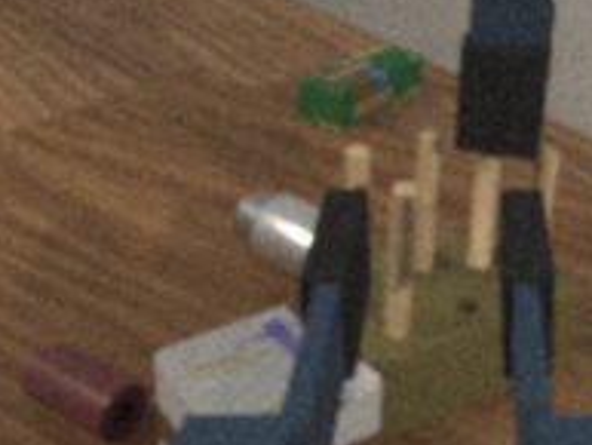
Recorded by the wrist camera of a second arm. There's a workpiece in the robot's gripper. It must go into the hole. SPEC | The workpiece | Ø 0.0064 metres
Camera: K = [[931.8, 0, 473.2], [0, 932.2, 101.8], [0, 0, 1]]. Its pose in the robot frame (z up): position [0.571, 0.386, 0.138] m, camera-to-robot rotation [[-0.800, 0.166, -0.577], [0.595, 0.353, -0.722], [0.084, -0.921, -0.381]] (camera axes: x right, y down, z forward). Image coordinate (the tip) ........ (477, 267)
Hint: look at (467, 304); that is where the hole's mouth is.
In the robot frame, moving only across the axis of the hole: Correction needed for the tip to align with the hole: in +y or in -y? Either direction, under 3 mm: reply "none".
+y
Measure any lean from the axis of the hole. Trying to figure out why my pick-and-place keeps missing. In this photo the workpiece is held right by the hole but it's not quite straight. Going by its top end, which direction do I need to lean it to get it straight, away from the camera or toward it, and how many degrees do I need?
Toward the camera, 18°
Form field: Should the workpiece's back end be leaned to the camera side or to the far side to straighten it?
The back end should be leaned 18° to the camera side.
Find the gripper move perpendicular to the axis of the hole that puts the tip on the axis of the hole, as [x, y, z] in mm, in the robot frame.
[5.6, 4.1, 0.0]
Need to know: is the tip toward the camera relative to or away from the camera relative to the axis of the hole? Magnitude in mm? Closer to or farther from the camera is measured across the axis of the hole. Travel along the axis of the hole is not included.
away, 6.7 mm
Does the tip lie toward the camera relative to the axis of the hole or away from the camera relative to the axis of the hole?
away
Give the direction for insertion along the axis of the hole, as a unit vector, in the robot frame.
[0.00, 0.00, -1.00]
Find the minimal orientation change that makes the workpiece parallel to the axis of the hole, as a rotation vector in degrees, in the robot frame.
[-13, 12, 0]
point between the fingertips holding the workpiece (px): (500, 123)
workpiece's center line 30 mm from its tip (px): (489, 159)
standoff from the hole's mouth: 7.8 mm
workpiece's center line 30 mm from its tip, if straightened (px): (487, 169)
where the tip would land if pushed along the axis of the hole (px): (475, 291)
